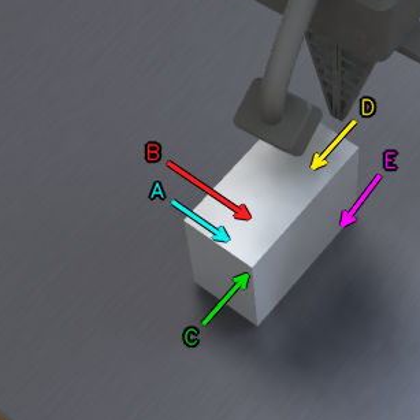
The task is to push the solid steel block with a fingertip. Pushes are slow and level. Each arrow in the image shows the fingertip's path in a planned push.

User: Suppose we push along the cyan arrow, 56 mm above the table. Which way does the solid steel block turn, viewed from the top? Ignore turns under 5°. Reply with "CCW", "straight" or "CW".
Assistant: CCW
